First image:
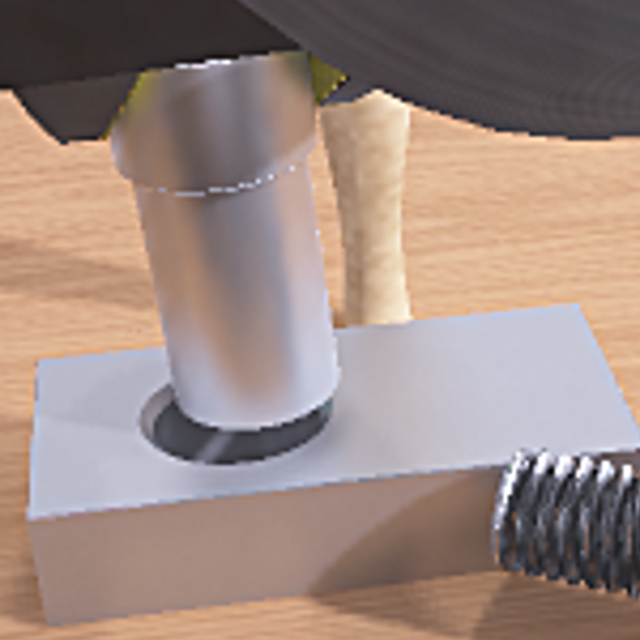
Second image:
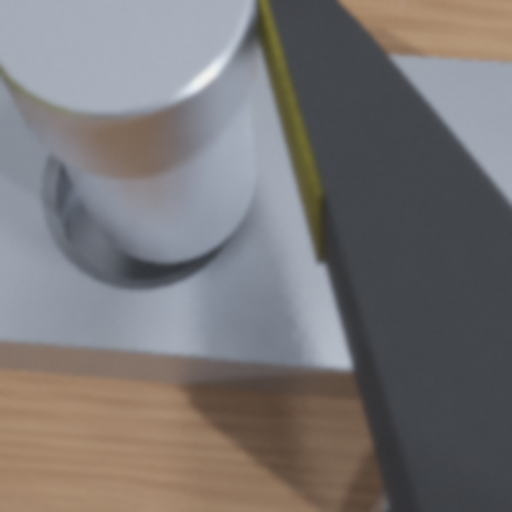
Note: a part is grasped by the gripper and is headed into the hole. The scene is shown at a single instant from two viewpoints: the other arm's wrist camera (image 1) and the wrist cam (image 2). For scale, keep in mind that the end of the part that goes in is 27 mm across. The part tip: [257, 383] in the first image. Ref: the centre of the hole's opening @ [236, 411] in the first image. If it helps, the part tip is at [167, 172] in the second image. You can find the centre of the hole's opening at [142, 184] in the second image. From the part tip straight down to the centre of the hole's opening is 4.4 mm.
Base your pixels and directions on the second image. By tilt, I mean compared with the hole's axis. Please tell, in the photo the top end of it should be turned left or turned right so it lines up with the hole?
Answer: right
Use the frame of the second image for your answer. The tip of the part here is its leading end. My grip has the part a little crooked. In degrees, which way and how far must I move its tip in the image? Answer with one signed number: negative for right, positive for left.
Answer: 3.2°
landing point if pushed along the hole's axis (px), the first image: [260, 406]
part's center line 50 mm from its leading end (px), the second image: [126, 29]
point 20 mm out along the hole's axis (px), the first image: [223, 304]
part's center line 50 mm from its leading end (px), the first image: [208, 98]
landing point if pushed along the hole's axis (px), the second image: [168, 181]
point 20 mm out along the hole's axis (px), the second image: [134, 137]
